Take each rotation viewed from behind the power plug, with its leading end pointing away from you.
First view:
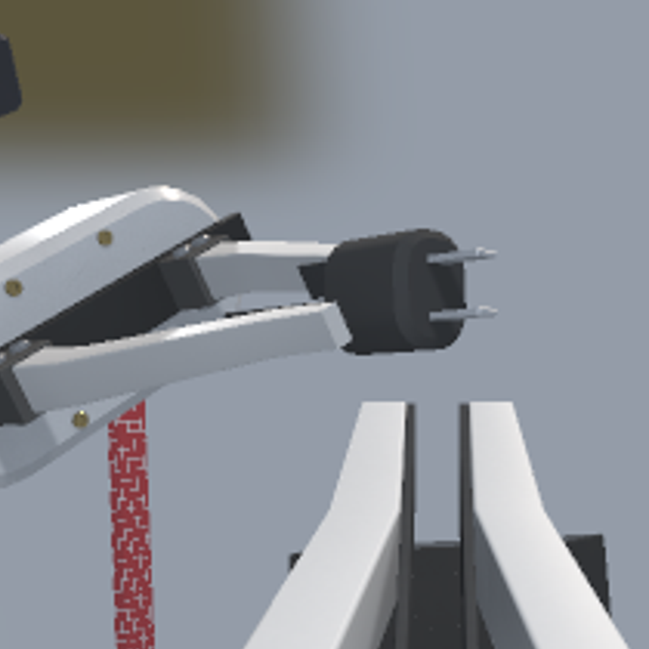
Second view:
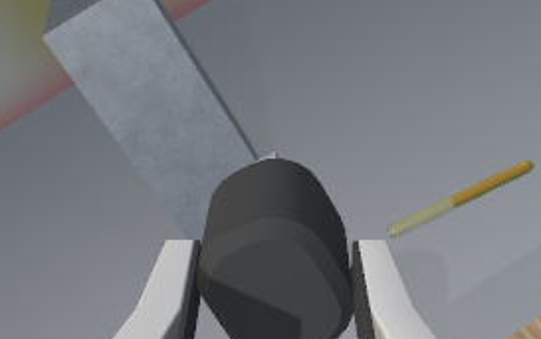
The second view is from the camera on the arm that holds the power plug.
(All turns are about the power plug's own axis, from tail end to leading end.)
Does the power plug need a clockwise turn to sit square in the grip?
yes
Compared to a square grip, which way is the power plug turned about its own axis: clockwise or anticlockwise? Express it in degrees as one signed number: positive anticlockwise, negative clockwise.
29
